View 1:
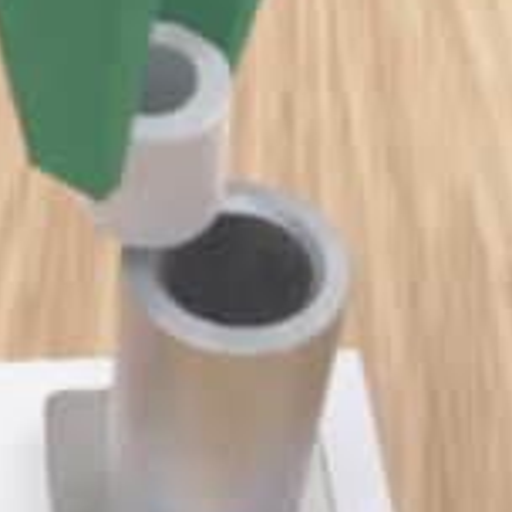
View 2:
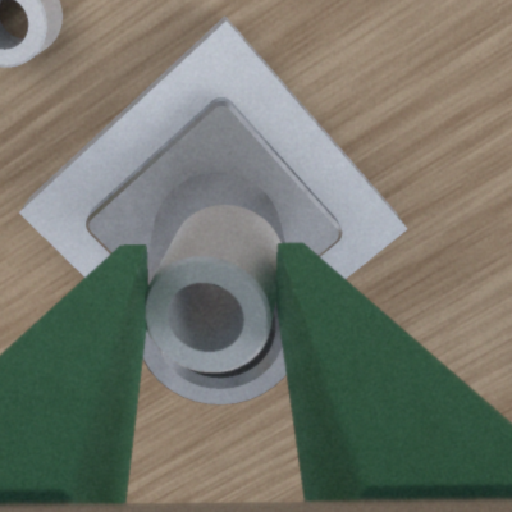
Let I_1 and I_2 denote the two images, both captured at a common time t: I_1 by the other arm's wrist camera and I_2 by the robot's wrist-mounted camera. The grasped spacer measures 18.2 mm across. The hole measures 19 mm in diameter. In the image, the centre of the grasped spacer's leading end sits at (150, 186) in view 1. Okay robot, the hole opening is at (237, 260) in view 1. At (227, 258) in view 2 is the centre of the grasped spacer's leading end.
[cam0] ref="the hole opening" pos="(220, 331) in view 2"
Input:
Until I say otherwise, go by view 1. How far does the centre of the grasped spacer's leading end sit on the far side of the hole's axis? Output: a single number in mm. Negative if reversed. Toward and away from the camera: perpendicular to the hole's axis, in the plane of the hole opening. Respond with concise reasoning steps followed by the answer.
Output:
View 1: leading end at (150, 186), hole at (237, 260)
View 2: leading end at (227, 258), hole at (220, 331)
Let g be the gap along the axis, d the offset away from view 1's camera, and s the offset to the right in view 1
s ≈ -11.6 mm
In view 1 it looks 7.4 mm out along the axis: 0.68 g + 0.73 d + 0.03 s = 7.4
In view 2 it looks -11.7 mm out along the axis: 0.42 g - 0.44 d + 0.79 s = -11.7
Solving: g = 2.6 mm, d = 8.2 mm
Final answer: +8.2
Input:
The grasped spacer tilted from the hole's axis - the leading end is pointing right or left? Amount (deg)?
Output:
right, 2 deg
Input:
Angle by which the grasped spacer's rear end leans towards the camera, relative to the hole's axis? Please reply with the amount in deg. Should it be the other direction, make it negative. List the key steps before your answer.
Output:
If it were straight, the grasped spacer would be seen about 45° from end-on
It's seen about 35° from end-on
Its rear end leans 45 - 35 = 10° towards the camera, so its leading end points away from the camera
Final answer: +10
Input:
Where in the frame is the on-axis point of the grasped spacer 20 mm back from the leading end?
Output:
(151, 85)
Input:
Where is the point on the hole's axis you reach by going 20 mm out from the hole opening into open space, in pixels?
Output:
(254, 140)
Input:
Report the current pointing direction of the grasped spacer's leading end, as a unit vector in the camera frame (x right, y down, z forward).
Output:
[0.05, 0.38, 0.92]
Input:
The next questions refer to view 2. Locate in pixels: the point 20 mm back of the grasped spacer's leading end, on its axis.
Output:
(206, 314)
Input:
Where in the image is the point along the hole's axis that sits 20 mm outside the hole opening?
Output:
(221, 388)
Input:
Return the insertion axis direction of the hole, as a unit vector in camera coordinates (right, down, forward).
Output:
[0.00, -0.34, 0.94]
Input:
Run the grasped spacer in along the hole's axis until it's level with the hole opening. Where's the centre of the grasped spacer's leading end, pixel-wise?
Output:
(227, 252)
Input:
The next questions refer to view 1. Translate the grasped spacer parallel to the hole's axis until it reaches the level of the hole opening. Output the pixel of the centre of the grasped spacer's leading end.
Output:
(149, 201)
